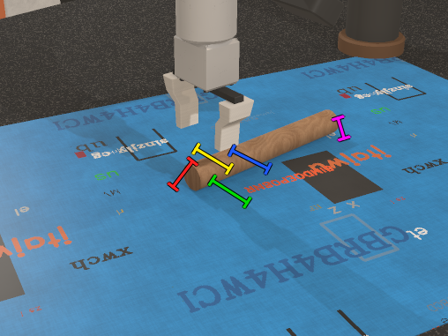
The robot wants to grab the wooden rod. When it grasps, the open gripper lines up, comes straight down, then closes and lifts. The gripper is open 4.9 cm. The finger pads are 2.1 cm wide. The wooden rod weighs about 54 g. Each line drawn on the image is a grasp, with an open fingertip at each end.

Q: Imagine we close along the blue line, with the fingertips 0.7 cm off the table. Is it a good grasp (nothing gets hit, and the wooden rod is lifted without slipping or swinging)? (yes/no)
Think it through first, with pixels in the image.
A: Open fingertips: [232, 150] and [268, 168]
Way in: clear.
The fingers overlap it by 1.8 cm from their tips.
Width at the pads: 2.4 cm
Once gripped, the pads press on it head-on.
Weight: about 54 g
Center of mass: [265, 147], 2.2 cm horizontally from the middle of where it's gripped
The pads can hold that.
Answer: yes
